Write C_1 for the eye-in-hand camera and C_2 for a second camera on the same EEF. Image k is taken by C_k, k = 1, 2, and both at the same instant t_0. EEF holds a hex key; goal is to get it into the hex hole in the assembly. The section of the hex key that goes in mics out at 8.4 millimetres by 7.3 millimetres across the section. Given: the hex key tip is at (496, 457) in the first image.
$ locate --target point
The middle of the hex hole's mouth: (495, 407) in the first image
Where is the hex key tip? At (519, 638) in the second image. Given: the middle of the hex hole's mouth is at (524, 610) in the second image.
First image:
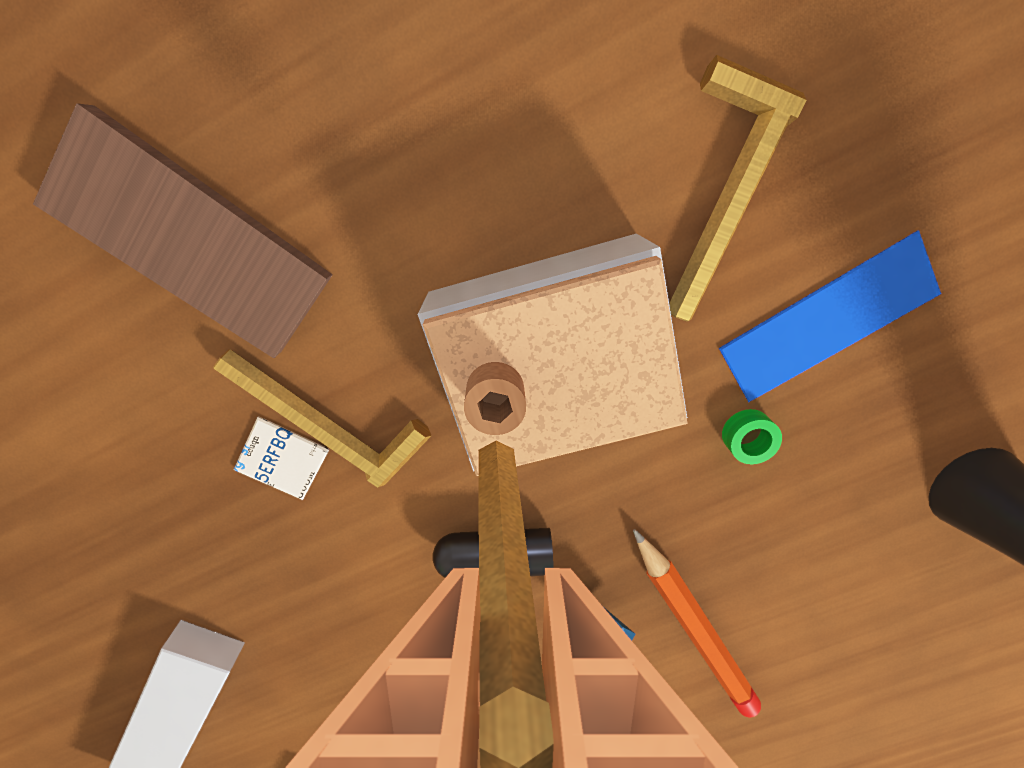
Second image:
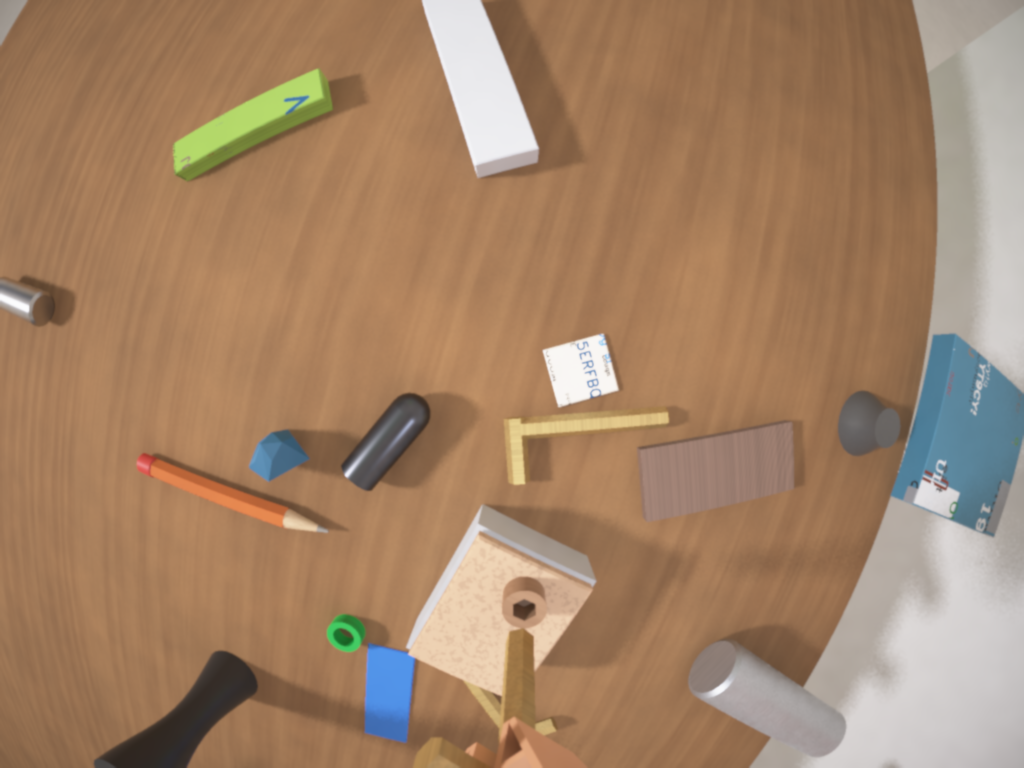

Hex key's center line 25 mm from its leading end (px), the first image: (501, 535)
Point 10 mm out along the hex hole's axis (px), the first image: (494, 427)
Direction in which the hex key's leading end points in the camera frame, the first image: [-0.06, -0.39, 0.92]
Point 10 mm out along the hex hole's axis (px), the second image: (524, 625)
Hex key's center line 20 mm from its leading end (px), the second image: (518, 680)
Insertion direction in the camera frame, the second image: [0.01, -0.04, 1.00]
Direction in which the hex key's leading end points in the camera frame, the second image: [0.03, -0.07, 1.00]
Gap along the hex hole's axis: 19 mm
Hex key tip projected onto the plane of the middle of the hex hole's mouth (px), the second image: (519, 606)
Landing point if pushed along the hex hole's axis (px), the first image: (496, 415)
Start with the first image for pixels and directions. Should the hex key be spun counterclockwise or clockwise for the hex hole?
Counterclockwise
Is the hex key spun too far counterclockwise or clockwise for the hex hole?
Clockwise
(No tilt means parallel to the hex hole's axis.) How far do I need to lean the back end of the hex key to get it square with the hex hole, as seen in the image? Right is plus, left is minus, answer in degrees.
-2°
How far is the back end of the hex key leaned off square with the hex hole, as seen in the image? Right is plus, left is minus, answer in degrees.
2°
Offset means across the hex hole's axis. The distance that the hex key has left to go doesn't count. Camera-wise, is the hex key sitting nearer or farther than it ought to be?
farther
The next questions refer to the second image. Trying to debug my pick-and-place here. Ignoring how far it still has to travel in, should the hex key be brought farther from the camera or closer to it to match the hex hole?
Farther
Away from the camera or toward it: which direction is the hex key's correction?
Away from the camera.
